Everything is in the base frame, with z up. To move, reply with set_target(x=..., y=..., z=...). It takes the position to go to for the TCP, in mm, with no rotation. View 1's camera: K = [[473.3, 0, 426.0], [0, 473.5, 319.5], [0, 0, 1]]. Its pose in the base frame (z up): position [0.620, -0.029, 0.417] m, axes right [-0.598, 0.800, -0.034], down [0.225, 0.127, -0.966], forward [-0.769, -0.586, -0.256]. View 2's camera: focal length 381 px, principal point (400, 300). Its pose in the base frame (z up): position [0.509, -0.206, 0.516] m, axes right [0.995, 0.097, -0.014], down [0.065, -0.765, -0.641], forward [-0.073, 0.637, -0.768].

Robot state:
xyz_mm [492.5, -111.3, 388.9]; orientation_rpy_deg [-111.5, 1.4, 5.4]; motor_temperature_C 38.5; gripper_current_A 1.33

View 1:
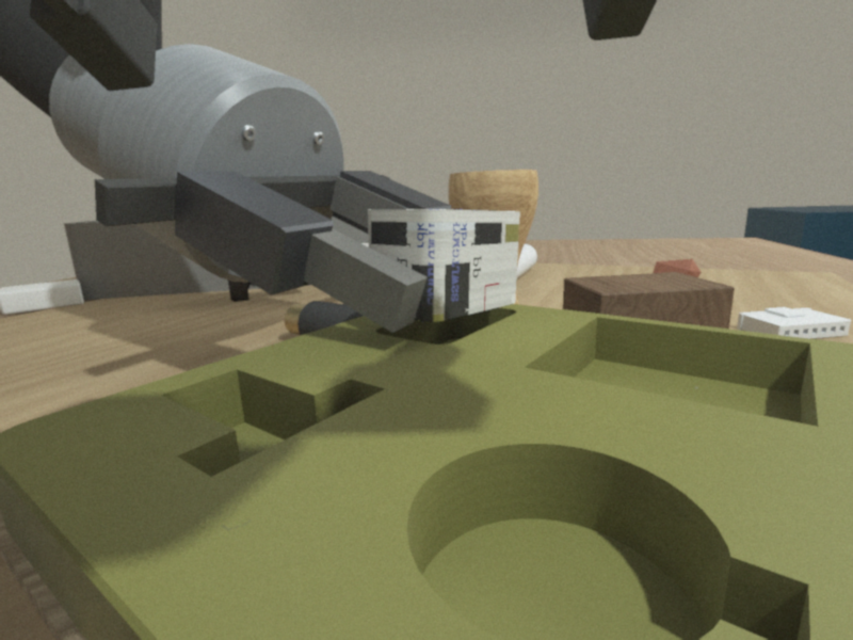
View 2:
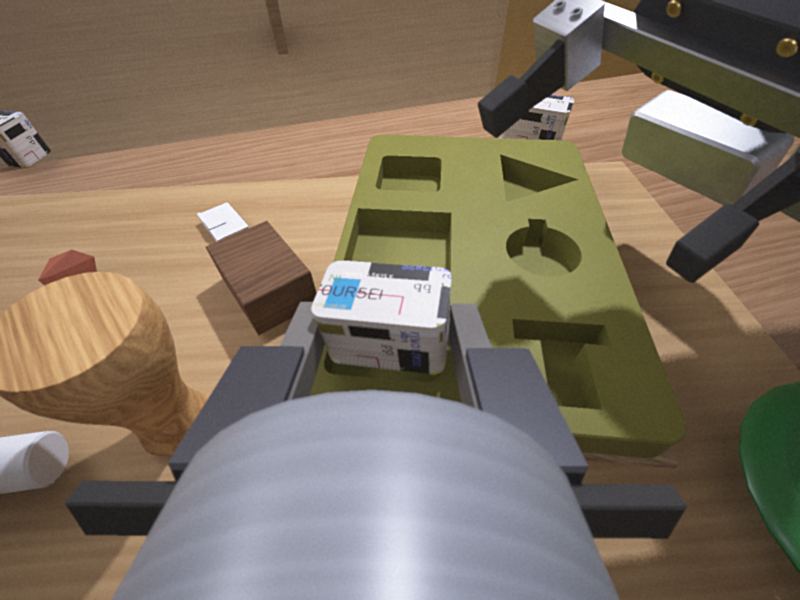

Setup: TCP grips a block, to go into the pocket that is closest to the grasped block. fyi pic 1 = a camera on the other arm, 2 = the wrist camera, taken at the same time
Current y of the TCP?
-111.3 mm
